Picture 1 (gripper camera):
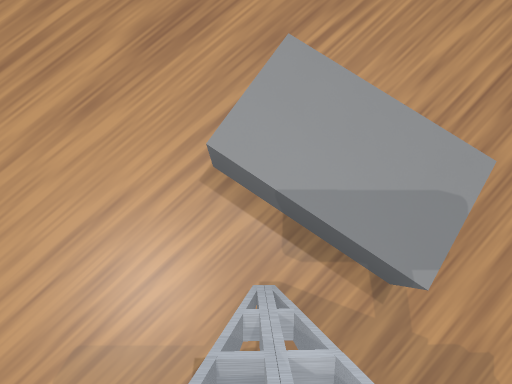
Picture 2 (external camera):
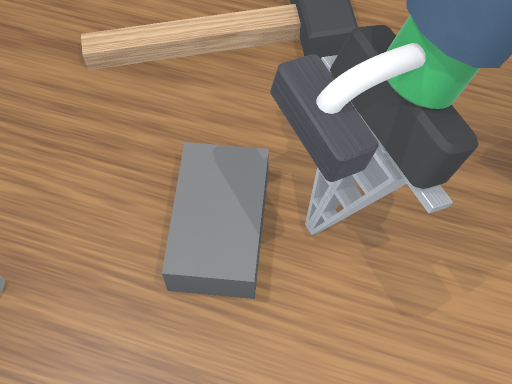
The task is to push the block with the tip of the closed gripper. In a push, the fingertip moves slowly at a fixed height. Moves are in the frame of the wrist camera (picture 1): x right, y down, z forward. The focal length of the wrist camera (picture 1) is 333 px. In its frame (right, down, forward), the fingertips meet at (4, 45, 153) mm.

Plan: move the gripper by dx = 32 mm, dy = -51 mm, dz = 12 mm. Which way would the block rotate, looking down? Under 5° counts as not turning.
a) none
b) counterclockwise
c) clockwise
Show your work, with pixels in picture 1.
The push goes from (263, 290) to (328, 180).
In picture 1, it goes mostly up.
The center of mass is at (341, 164). Projected to the push's height, it's at (336, 168).
The push's line passes through the center of mass.
Pushing up, through the center of mass, slides it with almost no turn.
Answer: a

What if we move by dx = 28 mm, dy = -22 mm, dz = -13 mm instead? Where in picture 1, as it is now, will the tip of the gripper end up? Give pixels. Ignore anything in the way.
(330, 246)

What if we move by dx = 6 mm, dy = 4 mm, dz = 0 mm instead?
(277, 300)
